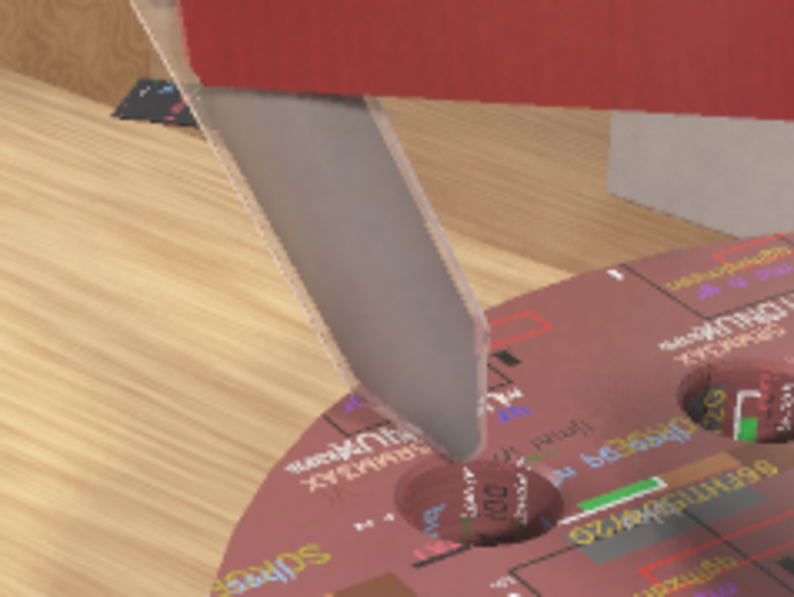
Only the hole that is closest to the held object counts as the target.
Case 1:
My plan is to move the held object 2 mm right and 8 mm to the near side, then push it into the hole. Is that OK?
No. Swing the held object's top 22.7 degrees right and 10.6 degrees to the far side, pivoting on its tip. Then make that move, and push it straight in.
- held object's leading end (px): (467, 450)
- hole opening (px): (483, 496)
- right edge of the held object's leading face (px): (485, 445)
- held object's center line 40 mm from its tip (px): (325, 179)
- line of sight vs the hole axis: 57.3 degrees
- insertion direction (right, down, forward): [-0.04, 0.81, 0.58]
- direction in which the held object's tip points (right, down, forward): [0.35, 0.65, 0.68]
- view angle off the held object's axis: 51.9 degrees
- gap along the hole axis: 1 mm
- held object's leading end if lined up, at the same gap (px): (483, 488)
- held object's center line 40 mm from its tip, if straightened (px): (476, 124)
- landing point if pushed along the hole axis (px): (467, 457)
